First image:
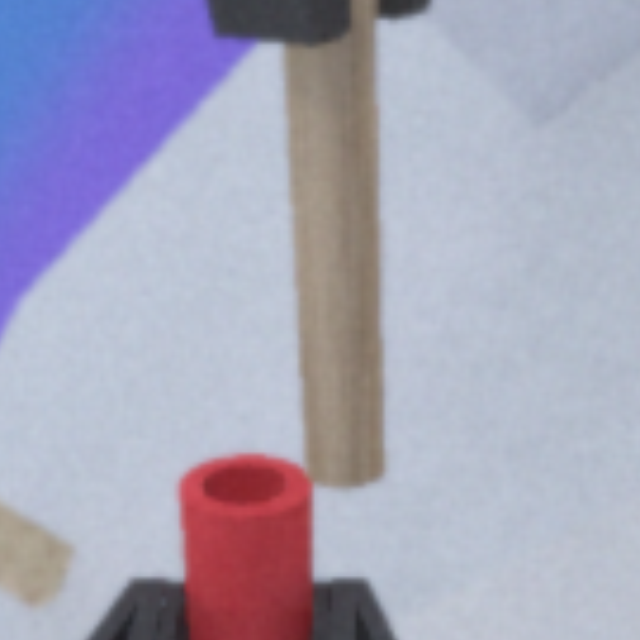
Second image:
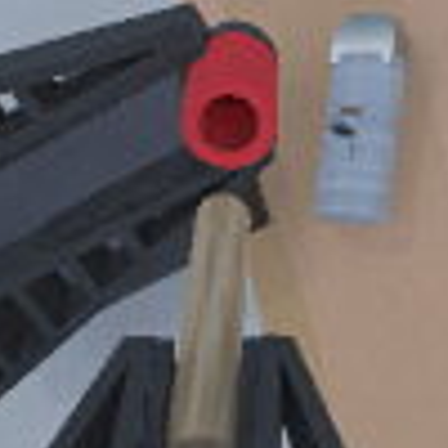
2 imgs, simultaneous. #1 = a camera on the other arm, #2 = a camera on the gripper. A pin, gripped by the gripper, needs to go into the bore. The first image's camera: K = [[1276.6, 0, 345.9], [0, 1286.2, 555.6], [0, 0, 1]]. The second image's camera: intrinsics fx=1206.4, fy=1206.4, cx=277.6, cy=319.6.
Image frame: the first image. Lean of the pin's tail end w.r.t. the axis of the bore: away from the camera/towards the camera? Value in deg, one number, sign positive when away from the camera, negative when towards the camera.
2
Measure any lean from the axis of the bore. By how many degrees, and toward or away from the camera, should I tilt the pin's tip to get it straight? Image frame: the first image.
2 degrees, away from the camera.
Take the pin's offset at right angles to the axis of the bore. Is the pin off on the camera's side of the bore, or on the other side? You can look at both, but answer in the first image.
the camera's side
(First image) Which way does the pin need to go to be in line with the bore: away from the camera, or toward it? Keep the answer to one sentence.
It needs to go away from the camera.
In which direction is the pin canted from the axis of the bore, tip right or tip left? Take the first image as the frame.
right
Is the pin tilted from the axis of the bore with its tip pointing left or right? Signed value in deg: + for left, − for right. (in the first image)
-2
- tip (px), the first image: (345, 471)
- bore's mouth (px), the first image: (245, 484)
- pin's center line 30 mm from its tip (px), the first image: (332, 139)
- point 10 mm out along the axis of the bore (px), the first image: (240, 391)
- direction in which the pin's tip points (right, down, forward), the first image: [0.03, 0.87, 0.49]
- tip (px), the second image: (223, 218)
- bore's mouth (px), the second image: (229, 124)
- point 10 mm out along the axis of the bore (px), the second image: (225, 155)
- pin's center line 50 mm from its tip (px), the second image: (204, 427)
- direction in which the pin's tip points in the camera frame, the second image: [0.00, -0.51, 0.86]
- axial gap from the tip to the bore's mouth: 5.1 mm
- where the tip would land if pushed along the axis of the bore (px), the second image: (224, 202)
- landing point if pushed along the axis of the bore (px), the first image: (345, 518)
